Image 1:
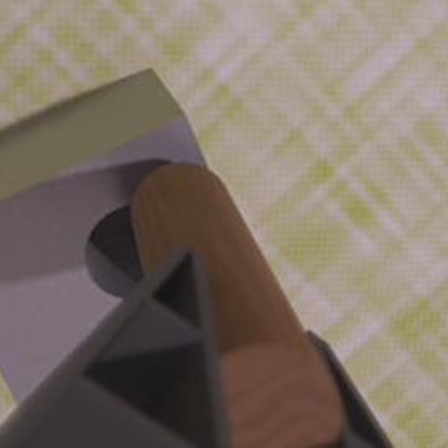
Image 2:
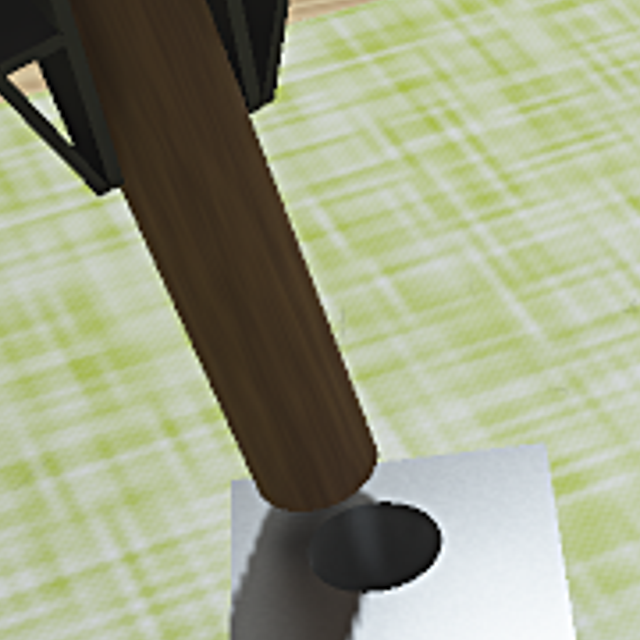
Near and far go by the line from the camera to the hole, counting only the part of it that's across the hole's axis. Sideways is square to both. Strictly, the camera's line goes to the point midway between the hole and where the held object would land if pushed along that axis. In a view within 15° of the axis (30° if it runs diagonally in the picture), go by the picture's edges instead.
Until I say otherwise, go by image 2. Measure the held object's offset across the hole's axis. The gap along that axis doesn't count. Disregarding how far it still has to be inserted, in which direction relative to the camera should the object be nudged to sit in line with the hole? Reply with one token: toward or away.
toward

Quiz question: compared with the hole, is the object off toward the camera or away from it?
Away from it

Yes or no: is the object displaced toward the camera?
No

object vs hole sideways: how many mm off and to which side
4.7 mm, left

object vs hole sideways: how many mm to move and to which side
4.7 mm, right

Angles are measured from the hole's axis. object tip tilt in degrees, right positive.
7

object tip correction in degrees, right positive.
-7

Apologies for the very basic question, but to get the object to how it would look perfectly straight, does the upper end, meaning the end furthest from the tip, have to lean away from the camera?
Yes
